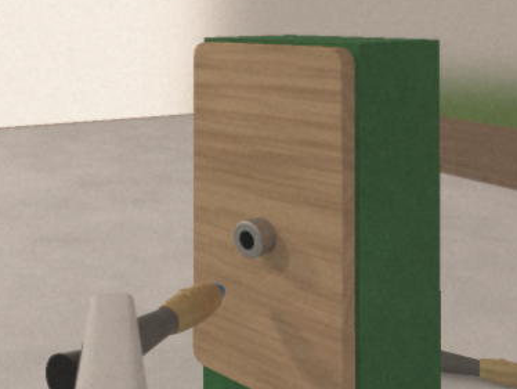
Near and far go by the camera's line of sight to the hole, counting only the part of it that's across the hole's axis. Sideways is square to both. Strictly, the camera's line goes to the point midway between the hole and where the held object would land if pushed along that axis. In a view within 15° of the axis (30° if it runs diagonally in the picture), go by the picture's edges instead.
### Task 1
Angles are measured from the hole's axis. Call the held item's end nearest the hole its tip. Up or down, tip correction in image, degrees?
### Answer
Down 4.1°

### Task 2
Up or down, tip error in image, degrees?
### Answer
Up 4.1°

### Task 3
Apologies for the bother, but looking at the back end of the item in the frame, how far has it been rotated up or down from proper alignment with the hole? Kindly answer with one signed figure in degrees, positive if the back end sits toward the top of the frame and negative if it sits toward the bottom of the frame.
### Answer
-4.1°

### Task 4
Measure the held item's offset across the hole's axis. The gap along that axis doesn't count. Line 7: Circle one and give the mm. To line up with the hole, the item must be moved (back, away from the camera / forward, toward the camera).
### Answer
Forward, toward the camera, 8.9 mm

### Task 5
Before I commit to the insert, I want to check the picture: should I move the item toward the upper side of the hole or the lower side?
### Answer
Move it toward the upper side in the picture.

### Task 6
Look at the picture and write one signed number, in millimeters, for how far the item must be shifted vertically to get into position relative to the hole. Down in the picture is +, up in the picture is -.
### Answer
-8.4 mm

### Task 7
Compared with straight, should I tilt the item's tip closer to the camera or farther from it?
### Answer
Closer to the camera.

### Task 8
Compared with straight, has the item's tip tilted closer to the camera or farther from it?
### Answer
Farther from the camera.

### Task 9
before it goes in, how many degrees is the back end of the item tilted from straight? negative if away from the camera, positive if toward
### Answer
+9.6°
